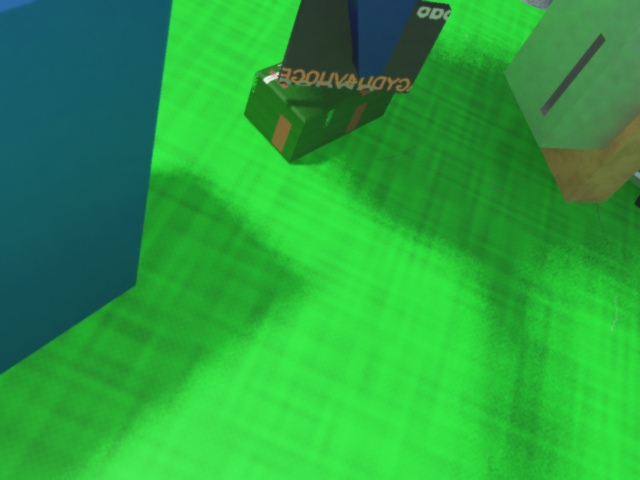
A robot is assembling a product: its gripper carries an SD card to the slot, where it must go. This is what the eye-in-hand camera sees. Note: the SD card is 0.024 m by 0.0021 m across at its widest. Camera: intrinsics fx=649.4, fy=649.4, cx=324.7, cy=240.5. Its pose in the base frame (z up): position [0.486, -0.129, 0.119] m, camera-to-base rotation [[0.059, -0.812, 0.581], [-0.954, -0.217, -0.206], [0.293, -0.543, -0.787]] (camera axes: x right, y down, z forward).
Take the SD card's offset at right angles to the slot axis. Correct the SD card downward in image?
Yes
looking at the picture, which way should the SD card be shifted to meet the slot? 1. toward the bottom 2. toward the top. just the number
1
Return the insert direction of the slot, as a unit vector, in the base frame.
[0.27, -0.96, 0.00]
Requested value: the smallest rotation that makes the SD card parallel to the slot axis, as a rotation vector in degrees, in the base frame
[1, 0, 0]
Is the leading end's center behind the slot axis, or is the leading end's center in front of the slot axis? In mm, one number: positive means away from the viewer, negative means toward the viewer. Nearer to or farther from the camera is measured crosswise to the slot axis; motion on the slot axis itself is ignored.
+6
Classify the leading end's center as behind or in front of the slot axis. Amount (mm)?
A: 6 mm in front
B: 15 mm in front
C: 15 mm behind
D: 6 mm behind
D
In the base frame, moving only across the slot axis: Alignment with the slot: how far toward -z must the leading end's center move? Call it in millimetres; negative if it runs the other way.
-2
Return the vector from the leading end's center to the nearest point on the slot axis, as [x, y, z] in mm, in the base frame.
[-6.0, -1.6, 2.1]
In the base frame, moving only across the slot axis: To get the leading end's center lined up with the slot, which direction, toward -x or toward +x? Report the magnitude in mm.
-x, 6 mm
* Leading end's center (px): (428, 51)
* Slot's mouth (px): (570, 77)
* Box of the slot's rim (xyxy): [540, 32, 605, 117]
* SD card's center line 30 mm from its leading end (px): (300, 38)
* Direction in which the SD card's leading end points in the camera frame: [0.94, -0.01, 0.34]
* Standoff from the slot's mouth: 35 mm
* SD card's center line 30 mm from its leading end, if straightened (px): (300, 37)
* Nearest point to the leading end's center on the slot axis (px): (439, 64)
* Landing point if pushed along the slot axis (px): (555, 65)
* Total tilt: 1 degree
